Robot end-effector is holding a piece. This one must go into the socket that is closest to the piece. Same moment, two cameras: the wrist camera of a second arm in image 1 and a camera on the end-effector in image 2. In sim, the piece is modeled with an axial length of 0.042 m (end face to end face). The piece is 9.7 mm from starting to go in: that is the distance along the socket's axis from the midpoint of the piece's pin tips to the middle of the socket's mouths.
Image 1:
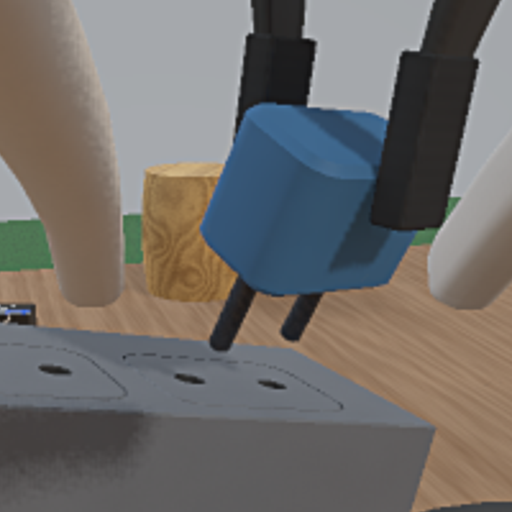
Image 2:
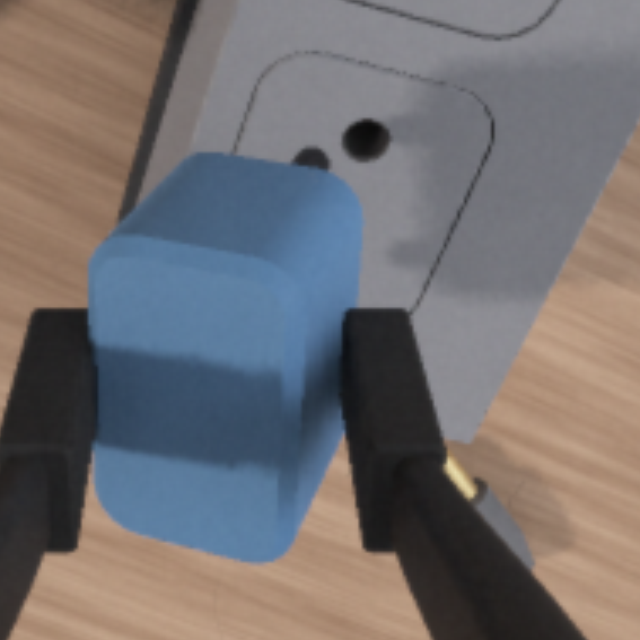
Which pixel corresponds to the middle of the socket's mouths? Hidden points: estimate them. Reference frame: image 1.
(232, 381)

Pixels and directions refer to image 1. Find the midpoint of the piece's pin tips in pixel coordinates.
(254, 341)

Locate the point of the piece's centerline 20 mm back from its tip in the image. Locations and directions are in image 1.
(298, 252)

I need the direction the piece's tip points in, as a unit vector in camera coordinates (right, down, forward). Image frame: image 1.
[-0.33, 0.72, 0.61]

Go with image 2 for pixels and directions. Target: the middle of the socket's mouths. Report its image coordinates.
(341, 201)

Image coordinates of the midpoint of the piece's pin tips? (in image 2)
(310, 231)

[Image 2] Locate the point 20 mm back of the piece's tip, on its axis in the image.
(259, 307)

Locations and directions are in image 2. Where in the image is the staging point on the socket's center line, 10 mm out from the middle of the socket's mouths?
(348, 243)

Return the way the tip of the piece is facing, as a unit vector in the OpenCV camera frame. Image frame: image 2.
[0.34, -0.41, 0.85]

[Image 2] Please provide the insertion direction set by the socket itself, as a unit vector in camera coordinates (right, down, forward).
[-0.01, -0.53, 0.85]

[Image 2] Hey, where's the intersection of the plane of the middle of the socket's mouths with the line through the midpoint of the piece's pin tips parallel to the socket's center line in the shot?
(304, 191)

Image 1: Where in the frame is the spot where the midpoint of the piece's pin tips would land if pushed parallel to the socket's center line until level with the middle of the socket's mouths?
(243, 390)

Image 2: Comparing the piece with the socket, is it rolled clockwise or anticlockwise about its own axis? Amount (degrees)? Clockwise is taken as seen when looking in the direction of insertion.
Anticlockwise, 16°

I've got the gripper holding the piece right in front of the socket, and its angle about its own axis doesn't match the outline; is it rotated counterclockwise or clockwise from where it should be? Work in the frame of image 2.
It's rotated 16° counterclockwise from where it should be.

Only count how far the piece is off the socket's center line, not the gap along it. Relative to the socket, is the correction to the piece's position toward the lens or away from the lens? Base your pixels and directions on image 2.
Away from the lens

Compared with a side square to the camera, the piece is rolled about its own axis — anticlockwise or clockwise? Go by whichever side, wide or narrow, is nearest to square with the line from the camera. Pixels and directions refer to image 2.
Anticlockwise

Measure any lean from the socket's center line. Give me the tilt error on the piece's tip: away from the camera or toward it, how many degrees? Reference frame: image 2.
Away from the camera, 10°

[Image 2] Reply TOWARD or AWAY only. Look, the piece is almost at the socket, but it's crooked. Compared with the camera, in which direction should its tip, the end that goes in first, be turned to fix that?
TOWARD

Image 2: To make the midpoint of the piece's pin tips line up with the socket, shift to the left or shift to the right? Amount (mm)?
Right, 4.5 mm

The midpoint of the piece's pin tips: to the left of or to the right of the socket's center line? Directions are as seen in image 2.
Left

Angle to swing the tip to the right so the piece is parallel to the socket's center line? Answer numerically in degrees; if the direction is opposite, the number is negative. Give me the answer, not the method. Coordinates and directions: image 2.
-19

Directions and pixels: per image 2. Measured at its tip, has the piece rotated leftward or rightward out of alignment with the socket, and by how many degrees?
Rightward, 19°
